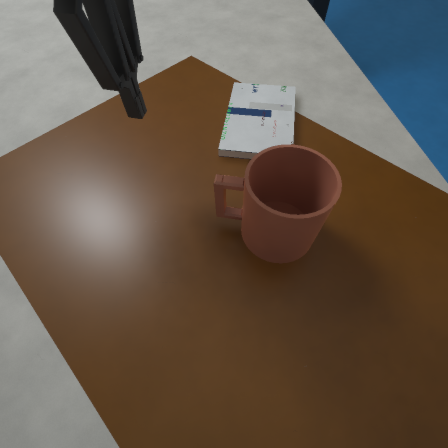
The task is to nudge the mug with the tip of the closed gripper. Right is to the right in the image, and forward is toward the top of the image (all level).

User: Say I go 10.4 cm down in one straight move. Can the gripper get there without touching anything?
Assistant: No.
